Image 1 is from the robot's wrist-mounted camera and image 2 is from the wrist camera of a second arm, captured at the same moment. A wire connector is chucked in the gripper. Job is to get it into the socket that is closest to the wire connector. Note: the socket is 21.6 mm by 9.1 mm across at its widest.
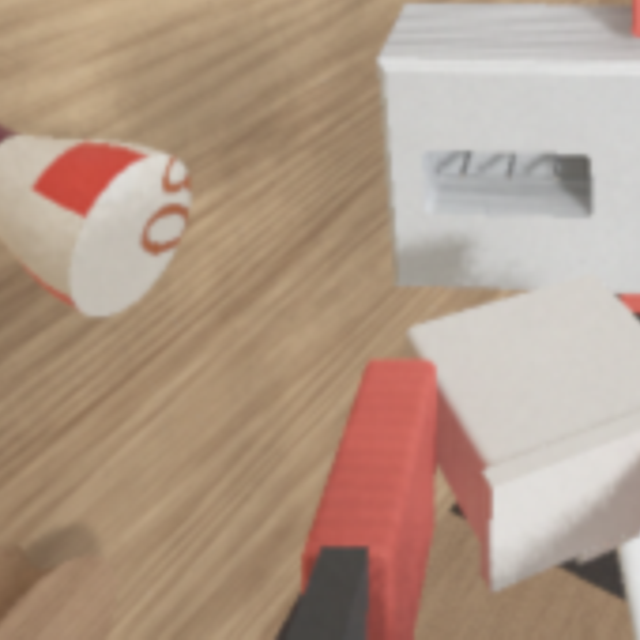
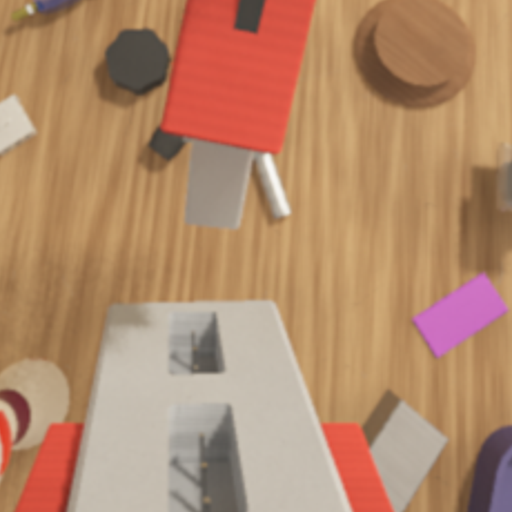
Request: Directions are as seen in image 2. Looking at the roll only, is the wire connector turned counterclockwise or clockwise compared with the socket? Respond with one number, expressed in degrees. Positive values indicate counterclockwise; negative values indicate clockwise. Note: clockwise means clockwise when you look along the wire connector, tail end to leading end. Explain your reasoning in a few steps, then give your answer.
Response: Across its leading end, its midline runs from [188, 173] to [239, 179]
Matched to the socket, that would run from [188, 175] to [239, 177]
So it's rolled about 5° clockwise
Answer: -5

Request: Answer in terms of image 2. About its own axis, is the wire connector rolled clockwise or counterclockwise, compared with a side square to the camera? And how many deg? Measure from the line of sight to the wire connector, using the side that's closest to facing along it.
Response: counterclockwise, 4°

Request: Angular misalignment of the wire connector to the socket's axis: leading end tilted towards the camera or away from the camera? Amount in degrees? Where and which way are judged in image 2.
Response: away, 33°

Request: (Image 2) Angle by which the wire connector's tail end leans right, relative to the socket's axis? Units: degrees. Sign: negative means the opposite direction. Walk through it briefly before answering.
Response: Leading end at [214, 176]
10 mm back along its center line: [220, 132]
If it were straight, that would be at [214, 115]
The difference has a component of 5.8 px right
At about 6.27 px/mm, that's 5.8 / 6.27 = 0.9 mm
Its tail end leans asin(0.9 / 10) = 5° that way, so its leading end points left
Answer: +5

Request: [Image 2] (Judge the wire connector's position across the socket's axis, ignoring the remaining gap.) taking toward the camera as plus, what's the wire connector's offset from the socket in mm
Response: +3.7 mm
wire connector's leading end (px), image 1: [503, 336]
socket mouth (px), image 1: [507, 184]
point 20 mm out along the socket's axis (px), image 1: [481, 295]
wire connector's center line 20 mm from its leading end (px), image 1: [604, 475]
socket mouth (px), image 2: [194, 340]
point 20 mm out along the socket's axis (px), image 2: [194, 225]
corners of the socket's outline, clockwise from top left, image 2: [168, 312], [216, 311], [226, 373], [168, 375]
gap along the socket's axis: 29.3 mm
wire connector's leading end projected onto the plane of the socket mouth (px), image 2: [213, 351]
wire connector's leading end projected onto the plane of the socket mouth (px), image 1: [536, 163]

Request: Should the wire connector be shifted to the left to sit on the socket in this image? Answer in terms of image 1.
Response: Yes

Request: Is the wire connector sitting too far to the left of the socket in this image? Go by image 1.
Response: No

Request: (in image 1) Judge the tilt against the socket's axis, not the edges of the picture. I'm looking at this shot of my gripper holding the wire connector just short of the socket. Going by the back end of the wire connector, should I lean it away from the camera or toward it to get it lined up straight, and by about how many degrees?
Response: Away from the camera, 12°

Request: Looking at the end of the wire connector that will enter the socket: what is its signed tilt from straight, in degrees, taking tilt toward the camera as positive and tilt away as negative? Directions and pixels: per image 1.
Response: -12°

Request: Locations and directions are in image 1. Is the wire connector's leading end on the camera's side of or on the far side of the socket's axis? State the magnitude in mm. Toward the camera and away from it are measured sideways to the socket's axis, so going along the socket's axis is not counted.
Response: camera's side, 3.8 mm

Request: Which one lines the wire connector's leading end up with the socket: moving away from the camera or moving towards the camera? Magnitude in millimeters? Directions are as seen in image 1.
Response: away, 3.8 mm
